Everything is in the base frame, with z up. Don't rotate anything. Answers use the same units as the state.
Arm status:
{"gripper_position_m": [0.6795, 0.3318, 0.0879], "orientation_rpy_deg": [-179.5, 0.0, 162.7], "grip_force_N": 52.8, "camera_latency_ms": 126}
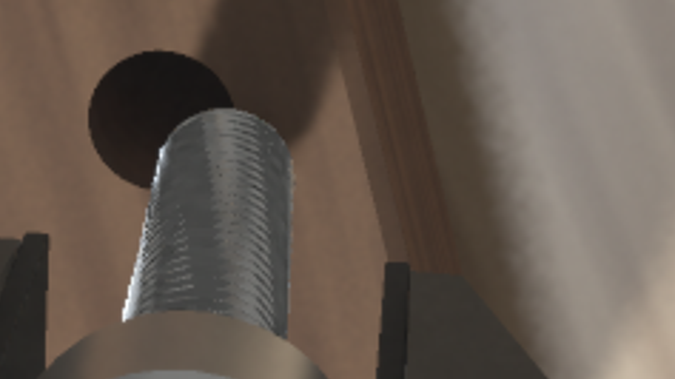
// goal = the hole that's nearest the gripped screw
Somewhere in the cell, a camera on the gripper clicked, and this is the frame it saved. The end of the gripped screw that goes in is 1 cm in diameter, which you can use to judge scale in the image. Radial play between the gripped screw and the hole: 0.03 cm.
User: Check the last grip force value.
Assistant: 52.8 N

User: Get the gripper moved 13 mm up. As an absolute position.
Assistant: [0.6795, 0.3318, 0.1009]
